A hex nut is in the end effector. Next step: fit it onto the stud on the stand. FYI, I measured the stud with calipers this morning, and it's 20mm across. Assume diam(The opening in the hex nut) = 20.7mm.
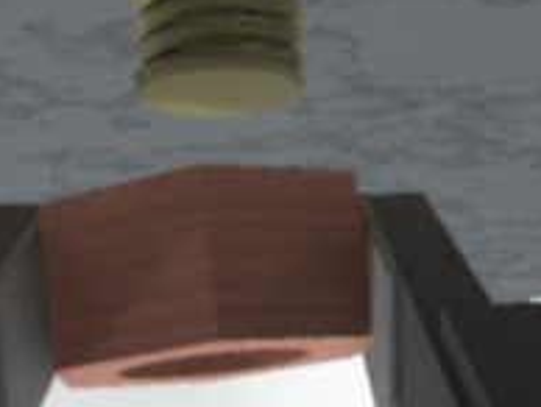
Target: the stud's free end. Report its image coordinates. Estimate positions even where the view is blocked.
(220, 94)
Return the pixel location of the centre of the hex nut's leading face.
(196, 207)
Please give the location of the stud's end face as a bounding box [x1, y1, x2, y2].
[141, 69, 300, 116]
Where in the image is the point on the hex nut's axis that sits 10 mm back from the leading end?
(206, 298)
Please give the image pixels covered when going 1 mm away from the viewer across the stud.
2.6
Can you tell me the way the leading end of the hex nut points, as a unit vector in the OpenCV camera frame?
[-0.11, -0.96, 0.25]
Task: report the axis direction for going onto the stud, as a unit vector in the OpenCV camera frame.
[-0.01, -0.97, 0.24]
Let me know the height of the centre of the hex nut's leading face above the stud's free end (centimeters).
1.38 cm
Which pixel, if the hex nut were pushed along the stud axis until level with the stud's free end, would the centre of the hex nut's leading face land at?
(194, 84)
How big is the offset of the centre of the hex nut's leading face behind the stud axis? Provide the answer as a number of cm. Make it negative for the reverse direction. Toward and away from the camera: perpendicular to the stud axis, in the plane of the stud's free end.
-0.38
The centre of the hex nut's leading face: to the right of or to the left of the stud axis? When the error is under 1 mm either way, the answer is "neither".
left
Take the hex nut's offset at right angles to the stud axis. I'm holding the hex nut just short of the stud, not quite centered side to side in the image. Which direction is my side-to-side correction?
Rightward.
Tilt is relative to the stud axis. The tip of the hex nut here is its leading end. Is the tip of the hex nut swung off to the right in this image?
No.
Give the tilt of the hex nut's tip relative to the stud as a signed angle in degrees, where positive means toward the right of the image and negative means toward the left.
-6°
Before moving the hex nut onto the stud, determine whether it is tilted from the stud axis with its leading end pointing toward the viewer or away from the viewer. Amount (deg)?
away, 1°
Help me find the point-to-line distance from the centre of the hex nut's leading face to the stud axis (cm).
0.48 cm
